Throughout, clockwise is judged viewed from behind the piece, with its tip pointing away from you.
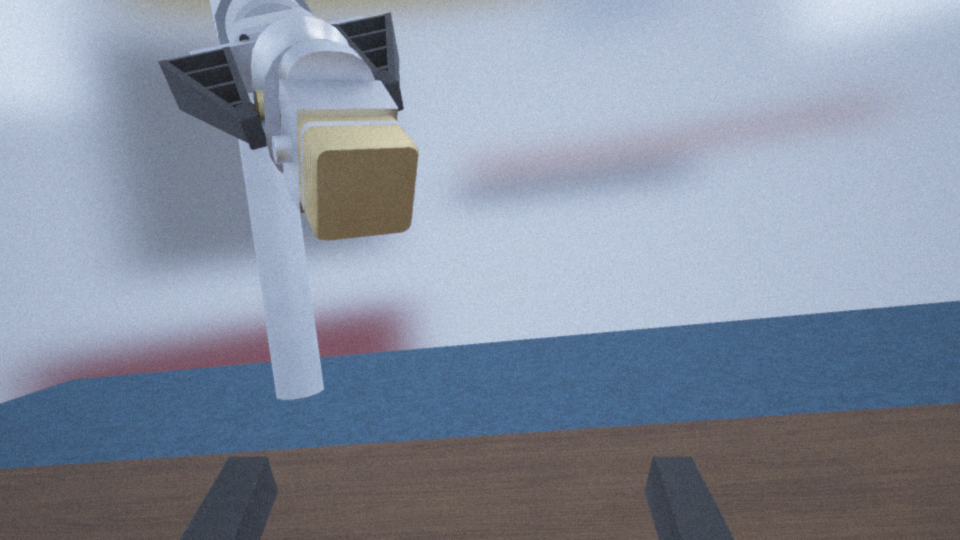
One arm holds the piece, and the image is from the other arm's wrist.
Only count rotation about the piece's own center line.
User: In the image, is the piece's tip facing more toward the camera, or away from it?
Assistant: Toward
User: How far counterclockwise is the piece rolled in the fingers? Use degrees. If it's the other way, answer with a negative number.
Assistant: 14
